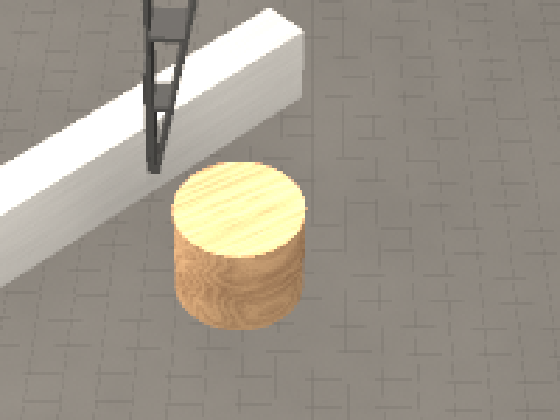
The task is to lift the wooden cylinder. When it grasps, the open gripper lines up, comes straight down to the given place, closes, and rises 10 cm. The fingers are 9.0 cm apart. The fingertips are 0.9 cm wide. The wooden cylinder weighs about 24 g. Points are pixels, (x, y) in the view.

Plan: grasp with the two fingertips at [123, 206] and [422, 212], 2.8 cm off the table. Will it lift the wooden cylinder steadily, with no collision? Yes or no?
Yes
